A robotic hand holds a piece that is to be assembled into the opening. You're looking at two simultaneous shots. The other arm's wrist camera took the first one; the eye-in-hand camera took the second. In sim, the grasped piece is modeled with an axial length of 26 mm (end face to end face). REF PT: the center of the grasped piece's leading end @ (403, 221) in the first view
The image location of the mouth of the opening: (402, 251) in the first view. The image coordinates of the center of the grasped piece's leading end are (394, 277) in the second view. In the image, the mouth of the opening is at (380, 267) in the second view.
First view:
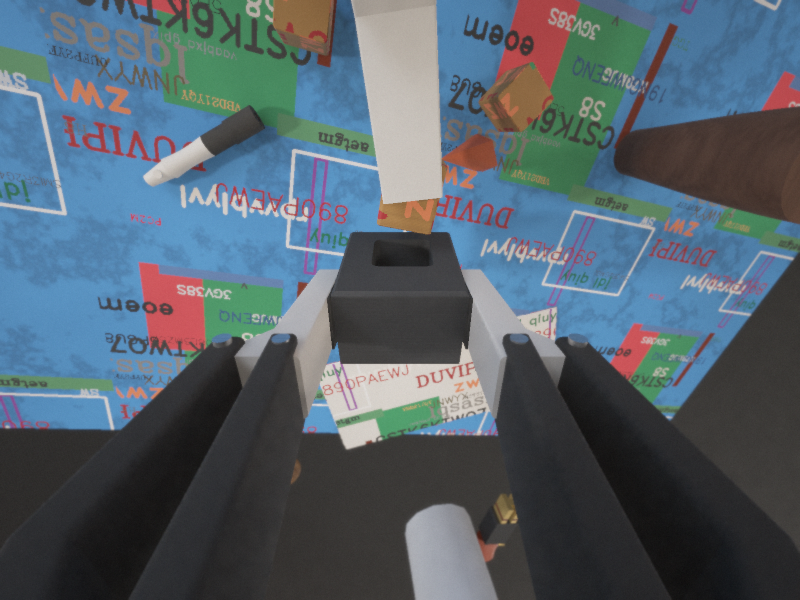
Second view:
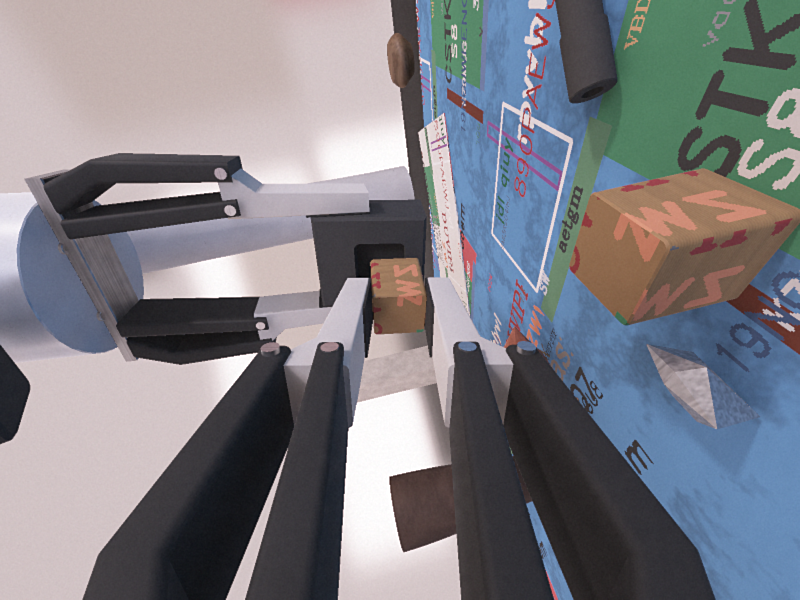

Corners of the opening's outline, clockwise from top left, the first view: (374, 239), (429, 239), (434, 266), (370, 266)
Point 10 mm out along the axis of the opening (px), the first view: (402, 229)
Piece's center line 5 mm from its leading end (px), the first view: (405, 210)
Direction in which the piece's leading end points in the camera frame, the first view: [-0.19, 0.83, 0.52]
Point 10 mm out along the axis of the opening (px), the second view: (380, 276)
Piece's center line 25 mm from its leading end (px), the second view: (399, 313)
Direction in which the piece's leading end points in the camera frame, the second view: [-0.09, -0.66, 0.75]
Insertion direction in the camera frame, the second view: [-0.04, -0.51, 0.86]
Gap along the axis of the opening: 10.8 mm
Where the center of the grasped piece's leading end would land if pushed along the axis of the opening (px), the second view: (394, 268)
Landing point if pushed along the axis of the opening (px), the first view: (403, 244)
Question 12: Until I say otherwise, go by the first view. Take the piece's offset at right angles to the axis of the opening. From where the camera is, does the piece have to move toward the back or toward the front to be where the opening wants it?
front
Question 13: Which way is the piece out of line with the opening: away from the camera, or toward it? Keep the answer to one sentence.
It is out of line away from the camera.
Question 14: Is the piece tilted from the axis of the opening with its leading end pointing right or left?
Left
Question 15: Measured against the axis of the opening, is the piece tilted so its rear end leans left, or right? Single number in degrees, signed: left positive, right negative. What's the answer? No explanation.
-11
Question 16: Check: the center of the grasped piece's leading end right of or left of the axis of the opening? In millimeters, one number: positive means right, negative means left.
+0.4
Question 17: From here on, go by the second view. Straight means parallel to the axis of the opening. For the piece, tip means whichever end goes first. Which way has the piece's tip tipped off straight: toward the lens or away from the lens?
Toward the lens, by 11°.
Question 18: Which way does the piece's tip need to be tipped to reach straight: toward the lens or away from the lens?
Away from the lens, by 11°.
